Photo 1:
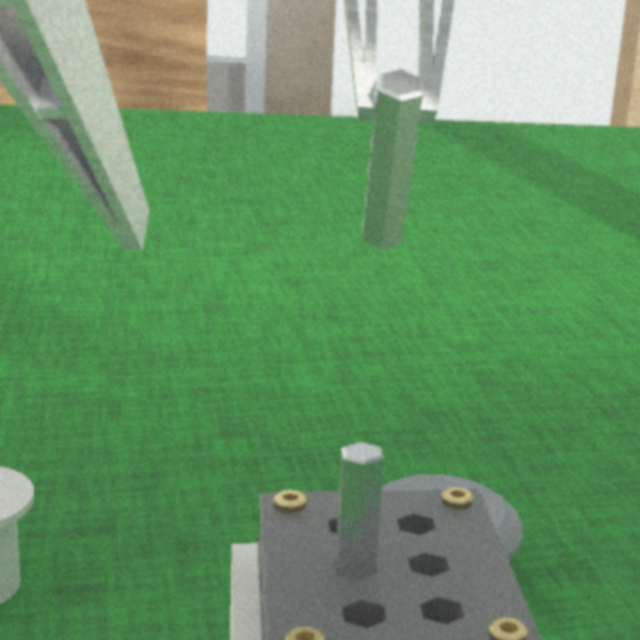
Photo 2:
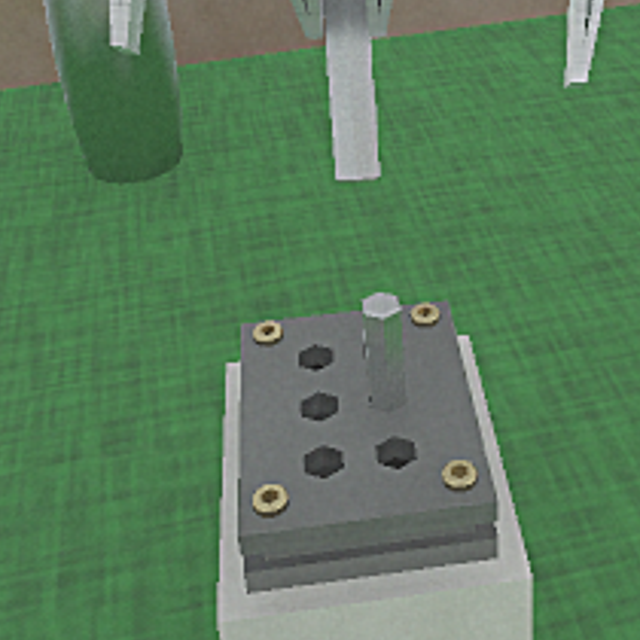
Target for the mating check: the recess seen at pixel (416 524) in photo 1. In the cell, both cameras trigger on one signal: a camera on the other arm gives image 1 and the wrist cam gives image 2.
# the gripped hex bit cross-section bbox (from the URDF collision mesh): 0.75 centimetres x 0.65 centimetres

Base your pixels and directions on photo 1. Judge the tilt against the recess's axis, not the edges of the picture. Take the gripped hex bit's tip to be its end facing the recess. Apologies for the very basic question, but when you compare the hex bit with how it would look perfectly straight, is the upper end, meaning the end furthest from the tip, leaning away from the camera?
No

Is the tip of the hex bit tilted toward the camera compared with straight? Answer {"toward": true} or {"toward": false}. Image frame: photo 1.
{"toward": false}

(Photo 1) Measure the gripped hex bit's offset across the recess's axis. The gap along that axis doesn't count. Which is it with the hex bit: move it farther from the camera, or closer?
Move it farther from the camera, 2.8 mm.

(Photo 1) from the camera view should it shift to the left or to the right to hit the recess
to the right

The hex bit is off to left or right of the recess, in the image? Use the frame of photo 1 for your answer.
Left

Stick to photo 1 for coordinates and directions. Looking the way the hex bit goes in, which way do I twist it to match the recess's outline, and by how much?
Counterclockwise, 6°

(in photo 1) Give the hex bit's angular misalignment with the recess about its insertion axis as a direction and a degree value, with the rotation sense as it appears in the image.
clockwise 6 deg

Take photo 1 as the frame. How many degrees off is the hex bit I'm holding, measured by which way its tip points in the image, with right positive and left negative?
-3°

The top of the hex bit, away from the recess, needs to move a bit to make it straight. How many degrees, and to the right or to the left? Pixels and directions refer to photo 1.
3° to the left
